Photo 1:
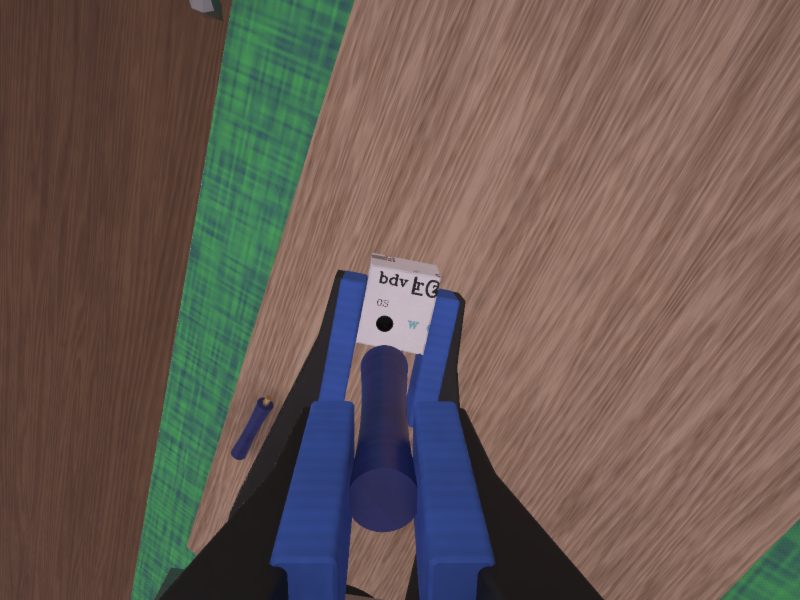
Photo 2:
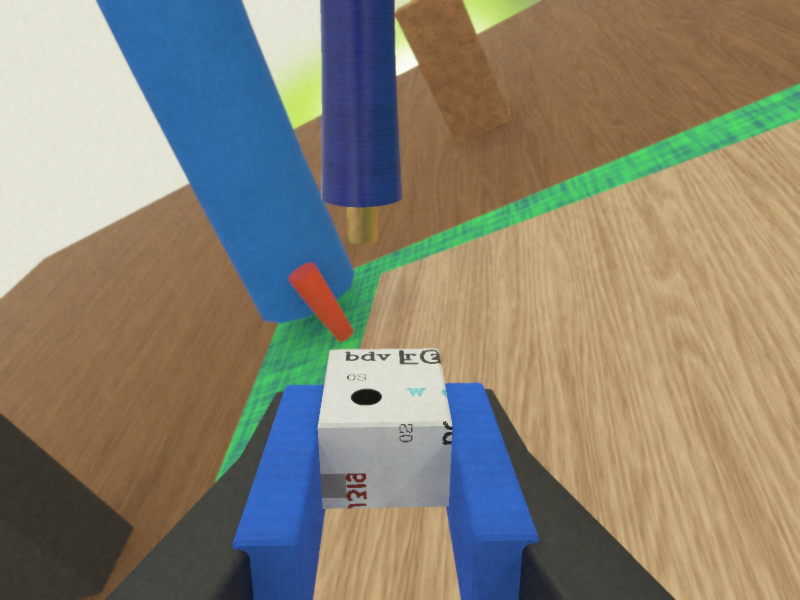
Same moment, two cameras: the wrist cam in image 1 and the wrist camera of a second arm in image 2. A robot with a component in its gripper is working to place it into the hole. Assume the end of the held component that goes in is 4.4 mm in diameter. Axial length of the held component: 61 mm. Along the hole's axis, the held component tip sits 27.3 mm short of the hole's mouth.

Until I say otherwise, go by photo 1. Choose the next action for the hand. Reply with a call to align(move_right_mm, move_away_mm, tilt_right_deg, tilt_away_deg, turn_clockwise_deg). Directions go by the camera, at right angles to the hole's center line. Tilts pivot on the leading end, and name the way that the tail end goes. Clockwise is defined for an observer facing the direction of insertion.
align(0.0, 0.0, 0, 0, 0)
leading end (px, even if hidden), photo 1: [384, 357]
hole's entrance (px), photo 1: [384, 323]
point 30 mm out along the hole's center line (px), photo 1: [384, 361]
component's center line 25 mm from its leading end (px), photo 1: [384, 400]
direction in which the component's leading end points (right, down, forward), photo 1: [-0.02, -0.28, 0.96]
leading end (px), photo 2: [362, 239]
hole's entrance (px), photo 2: [366, 396]
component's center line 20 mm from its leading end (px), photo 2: [359, 97]
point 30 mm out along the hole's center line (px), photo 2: [362, 221]
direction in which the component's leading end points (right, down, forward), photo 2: [0.00, 0.92, 0.40]
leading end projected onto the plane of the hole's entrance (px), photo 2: [366, 396]
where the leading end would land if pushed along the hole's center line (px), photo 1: [384, 323]
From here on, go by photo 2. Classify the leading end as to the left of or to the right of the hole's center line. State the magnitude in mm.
0.0 mm
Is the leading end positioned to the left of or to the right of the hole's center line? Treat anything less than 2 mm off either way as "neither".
neither
